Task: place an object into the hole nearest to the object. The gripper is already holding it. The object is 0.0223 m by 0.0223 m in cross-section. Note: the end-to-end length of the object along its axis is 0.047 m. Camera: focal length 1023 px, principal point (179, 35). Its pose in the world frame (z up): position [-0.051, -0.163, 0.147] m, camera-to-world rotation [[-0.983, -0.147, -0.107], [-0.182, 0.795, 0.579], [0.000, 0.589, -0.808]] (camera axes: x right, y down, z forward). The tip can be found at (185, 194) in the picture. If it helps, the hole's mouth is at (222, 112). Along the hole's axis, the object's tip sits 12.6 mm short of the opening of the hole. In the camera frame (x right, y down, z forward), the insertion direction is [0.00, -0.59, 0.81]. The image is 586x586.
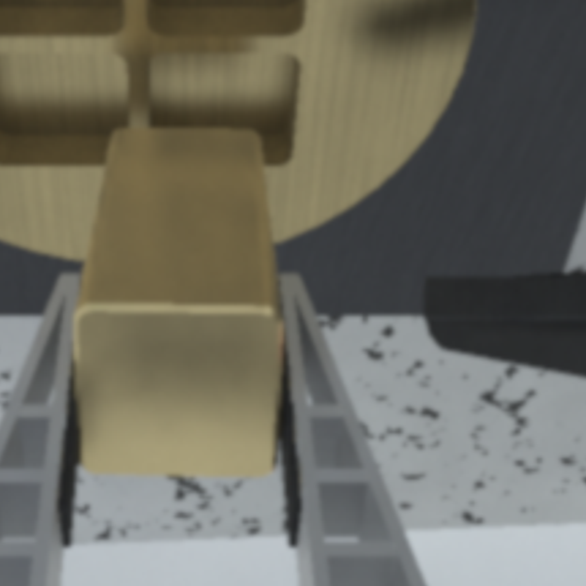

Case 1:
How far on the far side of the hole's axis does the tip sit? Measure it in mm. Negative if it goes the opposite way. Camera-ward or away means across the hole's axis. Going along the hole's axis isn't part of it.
+5.3

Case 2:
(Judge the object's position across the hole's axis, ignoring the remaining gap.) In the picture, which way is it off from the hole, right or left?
left

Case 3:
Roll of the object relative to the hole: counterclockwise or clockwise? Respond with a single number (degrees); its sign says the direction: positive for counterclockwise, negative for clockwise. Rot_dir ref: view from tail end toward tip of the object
0

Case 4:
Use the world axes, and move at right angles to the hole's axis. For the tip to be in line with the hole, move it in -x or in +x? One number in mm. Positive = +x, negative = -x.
-4.8

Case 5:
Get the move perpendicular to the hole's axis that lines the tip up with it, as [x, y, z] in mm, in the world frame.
[-4.8, -6.5, 0.0]

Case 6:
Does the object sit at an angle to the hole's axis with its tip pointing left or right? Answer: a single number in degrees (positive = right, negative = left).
+1

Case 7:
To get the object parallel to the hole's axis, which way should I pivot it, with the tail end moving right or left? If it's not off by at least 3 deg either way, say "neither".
neither

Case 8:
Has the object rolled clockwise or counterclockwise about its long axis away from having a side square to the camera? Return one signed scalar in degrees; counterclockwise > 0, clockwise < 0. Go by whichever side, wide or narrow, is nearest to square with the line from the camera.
+2

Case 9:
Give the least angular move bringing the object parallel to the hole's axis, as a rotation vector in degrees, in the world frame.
[-17, -4, 0]

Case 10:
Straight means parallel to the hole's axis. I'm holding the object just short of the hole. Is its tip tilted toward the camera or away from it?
Away from the camera.

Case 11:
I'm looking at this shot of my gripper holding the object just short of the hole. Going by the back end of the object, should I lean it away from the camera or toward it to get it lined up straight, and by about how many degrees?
Away from the camera, 17°

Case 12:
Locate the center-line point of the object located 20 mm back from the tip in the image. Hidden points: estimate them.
(182, 264)

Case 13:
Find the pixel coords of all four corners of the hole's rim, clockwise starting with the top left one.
(147, 53), (302, 53), (292, 166), (149, 166)

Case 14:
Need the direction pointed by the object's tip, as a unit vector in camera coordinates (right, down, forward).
[0.02, -0.32, 0.95]

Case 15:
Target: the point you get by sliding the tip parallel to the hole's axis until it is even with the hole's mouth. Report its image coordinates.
(185, 138)
